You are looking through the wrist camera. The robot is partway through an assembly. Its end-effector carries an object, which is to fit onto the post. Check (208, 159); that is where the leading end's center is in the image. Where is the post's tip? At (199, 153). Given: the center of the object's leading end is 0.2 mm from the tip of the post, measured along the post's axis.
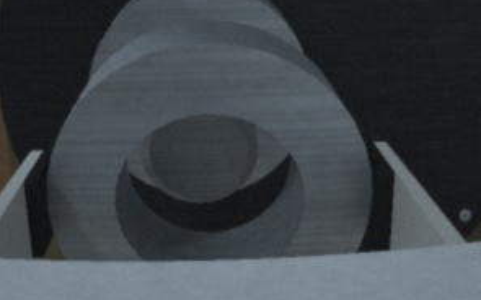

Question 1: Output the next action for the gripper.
It's lined up and straight, so slide it straight on.

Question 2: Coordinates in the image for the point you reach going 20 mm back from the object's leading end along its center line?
(209, 202)

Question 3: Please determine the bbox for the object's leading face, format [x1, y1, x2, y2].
[67, 20, 348, 280]

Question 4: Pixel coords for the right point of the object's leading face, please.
(349, 156)

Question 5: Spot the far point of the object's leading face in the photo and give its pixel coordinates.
(209, 280)

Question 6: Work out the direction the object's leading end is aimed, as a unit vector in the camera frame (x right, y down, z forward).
[-0.01, -0.16, 0.99]

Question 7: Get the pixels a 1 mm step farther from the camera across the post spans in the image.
4.7

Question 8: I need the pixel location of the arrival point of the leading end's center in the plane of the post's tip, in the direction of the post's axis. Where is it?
(208, 159)
